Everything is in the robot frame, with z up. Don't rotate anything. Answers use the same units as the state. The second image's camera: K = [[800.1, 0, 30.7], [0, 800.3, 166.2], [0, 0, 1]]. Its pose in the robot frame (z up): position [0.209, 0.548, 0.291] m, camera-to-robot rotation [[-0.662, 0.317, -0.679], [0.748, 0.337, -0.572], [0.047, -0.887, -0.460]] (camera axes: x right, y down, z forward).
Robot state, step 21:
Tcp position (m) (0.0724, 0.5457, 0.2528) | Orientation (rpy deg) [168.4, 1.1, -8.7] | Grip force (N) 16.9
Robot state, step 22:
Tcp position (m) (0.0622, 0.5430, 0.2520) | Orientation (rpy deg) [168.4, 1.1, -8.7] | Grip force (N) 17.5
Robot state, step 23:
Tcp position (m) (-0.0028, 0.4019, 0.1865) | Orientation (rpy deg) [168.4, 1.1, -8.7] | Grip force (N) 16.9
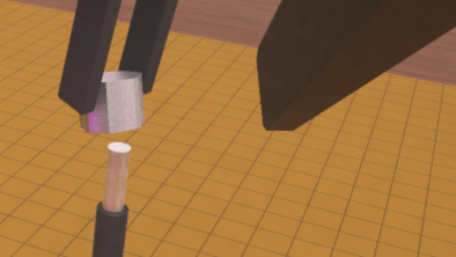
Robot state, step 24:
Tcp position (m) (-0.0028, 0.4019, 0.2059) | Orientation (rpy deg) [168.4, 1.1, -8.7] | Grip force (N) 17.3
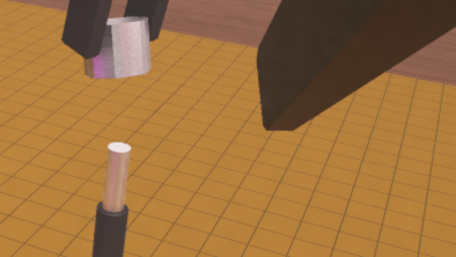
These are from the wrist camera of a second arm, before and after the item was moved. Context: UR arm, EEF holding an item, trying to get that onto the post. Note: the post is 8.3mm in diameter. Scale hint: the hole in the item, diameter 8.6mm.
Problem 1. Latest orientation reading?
[168.4, 1.1, -8.7]
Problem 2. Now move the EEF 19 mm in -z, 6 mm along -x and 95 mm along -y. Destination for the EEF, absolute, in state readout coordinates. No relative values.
(-0.0088, 0.3069, 0.1869)
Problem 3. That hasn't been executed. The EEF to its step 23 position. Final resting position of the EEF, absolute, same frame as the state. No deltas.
(-0.0028, 0.4019, 0.1865)
